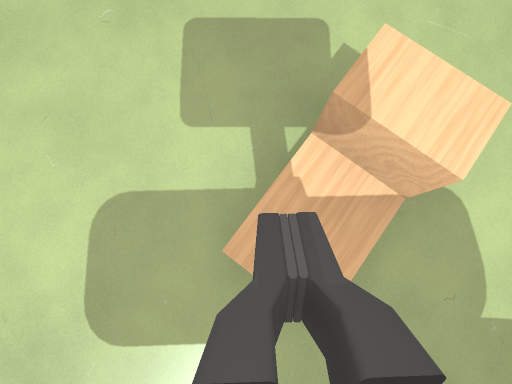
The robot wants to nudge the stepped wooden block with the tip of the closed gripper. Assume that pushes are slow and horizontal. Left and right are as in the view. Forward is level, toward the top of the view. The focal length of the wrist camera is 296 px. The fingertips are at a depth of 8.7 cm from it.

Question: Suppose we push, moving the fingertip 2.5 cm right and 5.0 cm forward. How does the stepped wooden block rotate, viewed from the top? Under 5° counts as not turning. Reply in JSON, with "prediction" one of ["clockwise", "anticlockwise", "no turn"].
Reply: {"prediction": "clockwise"}

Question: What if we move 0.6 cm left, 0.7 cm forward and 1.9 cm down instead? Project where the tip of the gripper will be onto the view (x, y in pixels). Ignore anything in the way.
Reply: [263, 219]

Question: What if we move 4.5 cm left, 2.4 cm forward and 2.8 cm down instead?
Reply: [163, 177]
